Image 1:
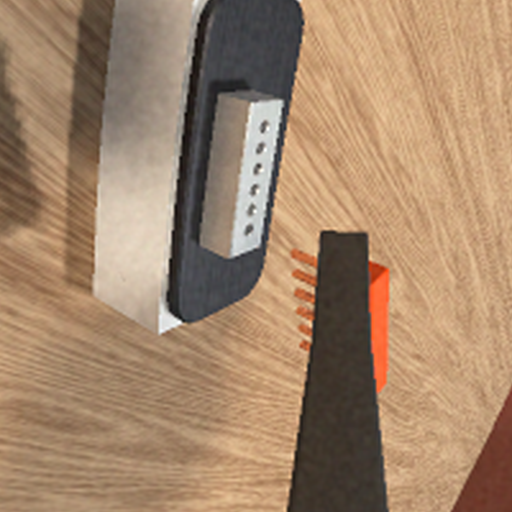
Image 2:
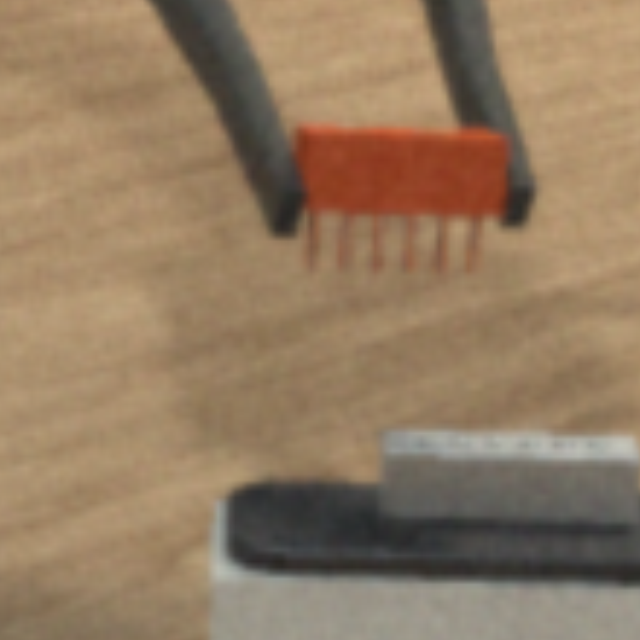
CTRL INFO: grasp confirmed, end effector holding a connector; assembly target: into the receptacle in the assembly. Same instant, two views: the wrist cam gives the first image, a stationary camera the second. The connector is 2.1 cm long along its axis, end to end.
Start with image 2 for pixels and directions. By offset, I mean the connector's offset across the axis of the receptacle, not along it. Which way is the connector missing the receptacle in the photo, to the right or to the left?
It's missing it to the left.
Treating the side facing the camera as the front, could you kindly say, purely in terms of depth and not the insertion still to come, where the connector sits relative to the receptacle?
Behind it
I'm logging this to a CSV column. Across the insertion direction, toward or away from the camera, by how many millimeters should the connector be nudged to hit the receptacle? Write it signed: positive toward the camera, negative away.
9.8
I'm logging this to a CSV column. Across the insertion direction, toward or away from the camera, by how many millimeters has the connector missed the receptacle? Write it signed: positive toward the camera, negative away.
-9.8
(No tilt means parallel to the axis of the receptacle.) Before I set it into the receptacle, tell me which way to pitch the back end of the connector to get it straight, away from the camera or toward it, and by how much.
Toward the camera by 4.6°
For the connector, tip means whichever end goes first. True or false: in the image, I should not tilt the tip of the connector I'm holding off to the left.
True
